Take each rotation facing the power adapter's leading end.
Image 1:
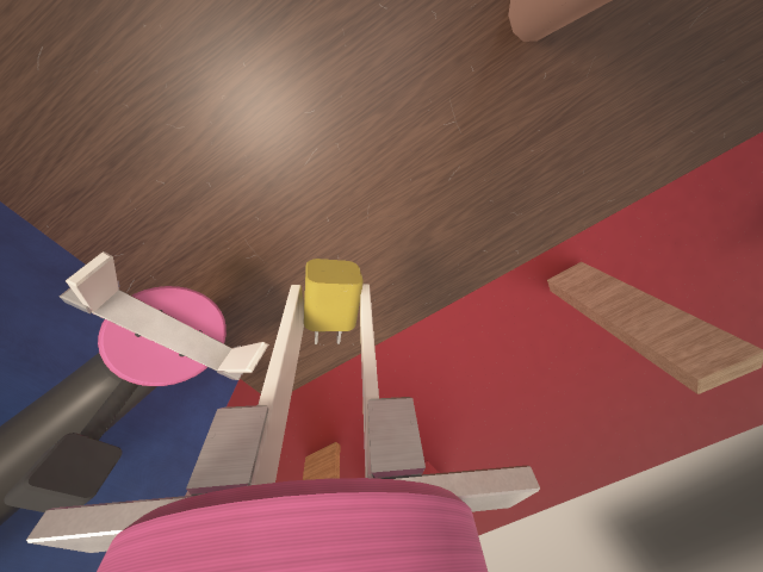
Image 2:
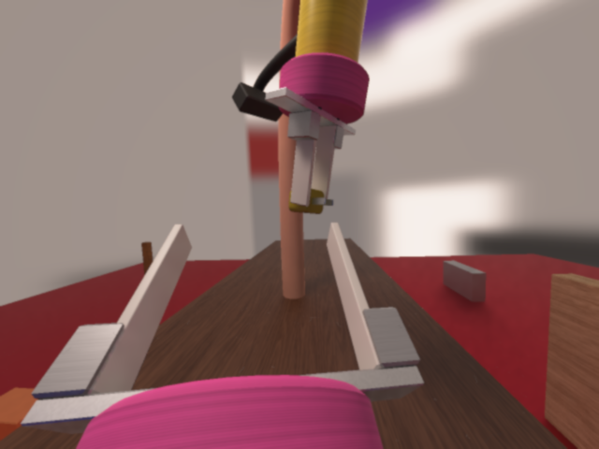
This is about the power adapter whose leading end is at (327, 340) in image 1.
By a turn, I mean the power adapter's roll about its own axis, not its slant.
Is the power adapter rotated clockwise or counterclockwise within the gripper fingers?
clockwise
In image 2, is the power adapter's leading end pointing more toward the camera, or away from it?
toward
